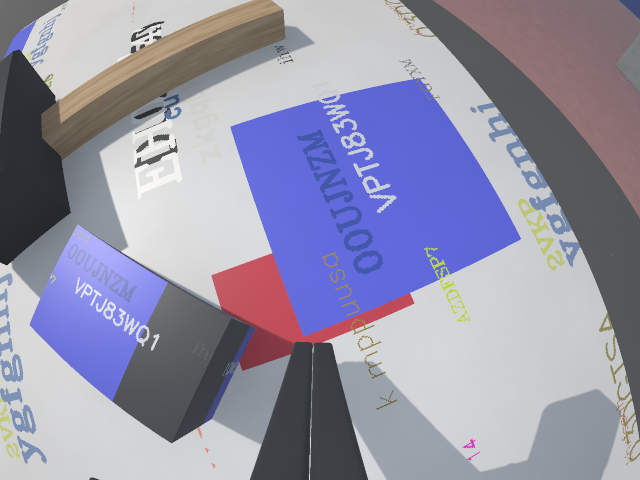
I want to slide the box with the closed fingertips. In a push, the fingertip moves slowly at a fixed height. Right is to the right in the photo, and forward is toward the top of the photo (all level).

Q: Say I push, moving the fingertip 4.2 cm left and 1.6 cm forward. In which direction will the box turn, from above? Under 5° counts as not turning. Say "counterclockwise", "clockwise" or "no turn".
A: counterclockwise

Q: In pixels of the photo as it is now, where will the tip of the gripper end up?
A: [190, 300]

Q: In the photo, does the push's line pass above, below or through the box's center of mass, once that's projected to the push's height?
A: Above it

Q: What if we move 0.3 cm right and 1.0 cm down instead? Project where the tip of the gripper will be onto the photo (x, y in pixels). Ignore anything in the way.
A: [320, 354]

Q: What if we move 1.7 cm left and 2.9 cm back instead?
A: [261, 439]
